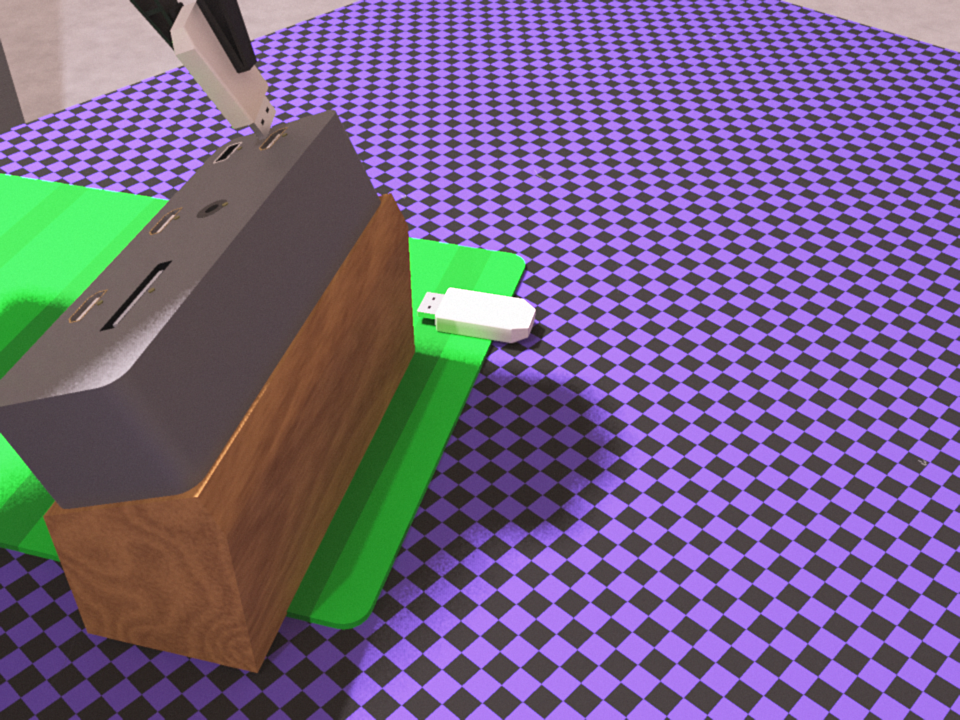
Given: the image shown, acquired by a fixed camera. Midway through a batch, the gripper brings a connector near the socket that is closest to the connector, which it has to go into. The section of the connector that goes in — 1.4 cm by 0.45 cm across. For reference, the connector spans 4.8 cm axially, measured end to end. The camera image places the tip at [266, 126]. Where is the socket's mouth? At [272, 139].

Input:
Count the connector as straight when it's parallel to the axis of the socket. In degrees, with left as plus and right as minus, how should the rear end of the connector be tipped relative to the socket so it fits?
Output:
-8°
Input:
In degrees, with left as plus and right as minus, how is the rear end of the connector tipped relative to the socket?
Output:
+8°
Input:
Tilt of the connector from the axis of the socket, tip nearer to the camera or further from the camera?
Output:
Further
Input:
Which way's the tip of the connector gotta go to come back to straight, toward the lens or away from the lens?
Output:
Toward
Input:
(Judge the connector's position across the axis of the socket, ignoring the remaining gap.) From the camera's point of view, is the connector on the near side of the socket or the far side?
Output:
The far side.
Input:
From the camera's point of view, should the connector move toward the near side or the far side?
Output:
Toward the near side.
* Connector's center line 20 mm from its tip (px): [233, 82]
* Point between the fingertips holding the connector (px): [230, 73]
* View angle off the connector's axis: 62°
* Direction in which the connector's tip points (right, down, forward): [0.42, 0.58, 0.69]
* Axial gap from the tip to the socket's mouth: 4.1 mm
